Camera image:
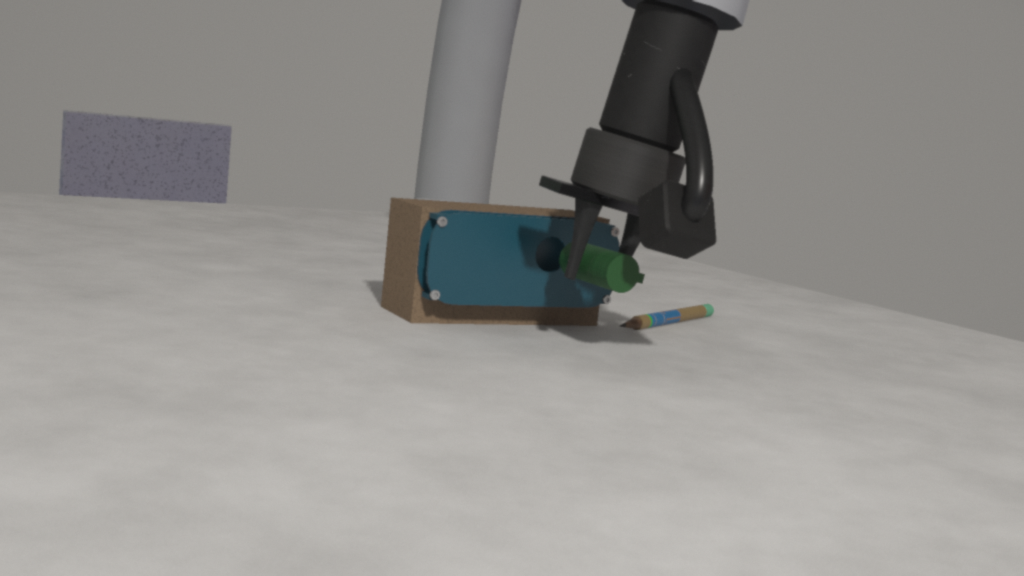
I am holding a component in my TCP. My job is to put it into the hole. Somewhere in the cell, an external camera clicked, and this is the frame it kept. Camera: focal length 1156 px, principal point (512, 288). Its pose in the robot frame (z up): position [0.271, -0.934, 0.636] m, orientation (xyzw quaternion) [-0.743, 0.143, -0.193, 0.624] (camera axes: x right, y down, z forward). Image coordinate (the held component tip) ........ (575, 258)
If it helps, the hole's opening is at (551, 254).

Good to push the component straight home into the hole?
No. Twist the component 10° counterclockwise, as seen from its tail end. Shift the component 1.8 mm down in the image and 2.1 mm away from the camera. Then guide it straight in.
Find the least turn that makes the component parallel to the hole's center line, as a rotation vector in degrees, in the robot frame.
[0, 0, 0]
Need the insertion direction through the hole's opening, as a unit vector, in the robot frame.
[0.00, 1.00, 0.00]
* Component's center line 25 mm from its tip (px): (598, 266)
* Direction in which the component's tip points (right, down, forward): [-0.45, -0.18, 0.87]
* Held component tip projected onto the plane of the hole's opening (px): (549, 250)
